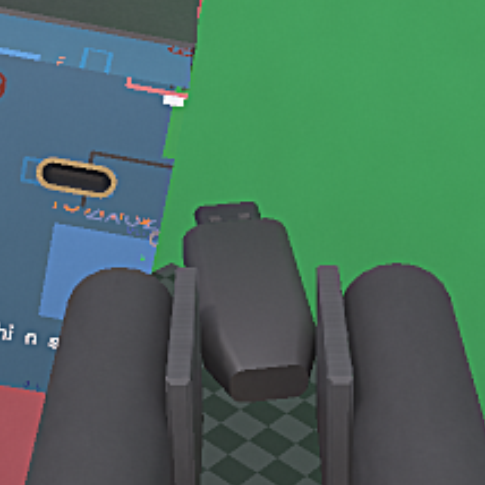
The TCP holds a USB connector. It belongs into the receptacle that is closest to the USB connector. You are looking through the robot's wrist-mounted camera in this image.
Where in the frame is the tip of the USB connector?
(226, 210)
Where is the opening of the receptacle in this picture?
(76, 177)
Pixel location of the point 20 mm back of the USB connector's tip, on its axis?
(250, 309)
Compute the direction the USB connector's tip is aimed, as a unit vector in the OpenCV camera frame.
[-0.12, -0.51, 0.85]
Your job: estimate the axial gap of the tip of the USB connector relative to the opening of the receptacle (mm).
2
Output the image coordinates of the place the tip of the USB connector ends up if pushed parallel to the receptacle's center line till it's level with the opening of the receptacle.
(226, 204)
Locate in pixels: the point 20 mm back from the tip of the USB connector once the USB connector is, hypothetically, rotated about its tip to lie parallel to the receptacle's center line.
(225, 291)
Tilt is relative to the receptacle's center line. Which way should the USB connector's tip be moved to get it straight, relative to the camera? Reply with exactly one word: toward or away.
away
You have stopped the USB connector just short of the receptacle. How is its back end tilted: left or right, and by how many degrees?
Right, 9°
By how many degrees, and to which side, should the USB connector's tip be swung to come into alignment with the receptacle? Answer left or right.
9 degrees, right
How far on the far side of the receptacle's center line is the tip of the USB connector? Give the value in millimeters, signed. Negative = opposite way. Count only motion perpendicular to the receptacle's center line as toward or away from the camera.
1
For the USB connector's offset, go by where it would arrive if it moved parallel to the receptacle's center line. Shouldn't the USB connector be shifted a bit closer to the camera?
Yes
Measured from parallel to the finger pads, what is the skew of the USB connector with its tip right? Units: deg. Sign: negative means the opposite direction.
-9
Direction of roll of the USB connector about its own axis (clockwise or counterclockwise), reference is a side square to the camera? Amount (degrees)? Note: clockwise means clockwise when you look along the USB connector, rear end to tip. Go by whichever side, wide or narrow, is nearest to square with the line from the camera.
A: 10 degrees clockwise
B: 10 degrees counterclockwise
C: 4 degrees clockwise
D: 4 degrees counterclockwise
A
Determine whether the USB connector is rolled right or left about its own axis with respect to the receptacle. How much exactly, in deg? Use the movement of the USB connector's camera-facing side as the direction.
13 degrees left
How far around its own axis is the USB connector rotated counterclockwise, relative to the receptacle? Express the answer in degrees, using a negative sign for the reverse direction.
13
